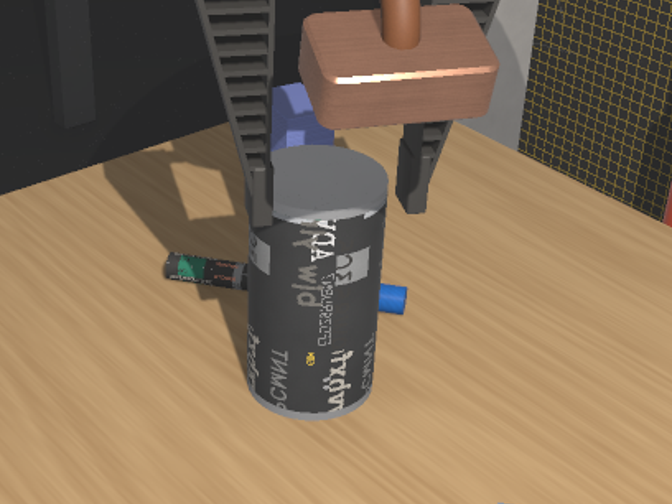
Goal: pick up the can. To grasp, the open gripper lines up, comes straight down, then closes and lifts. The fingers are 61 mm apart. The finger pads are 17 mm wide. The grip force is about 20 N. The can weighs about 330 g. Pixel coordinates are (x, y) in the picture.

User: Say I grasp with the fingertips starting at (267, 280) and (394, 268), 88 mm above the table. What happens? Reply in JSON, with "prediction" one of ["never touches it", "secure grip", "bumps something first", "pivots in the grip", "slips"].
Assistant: {"prediction": "slips"}
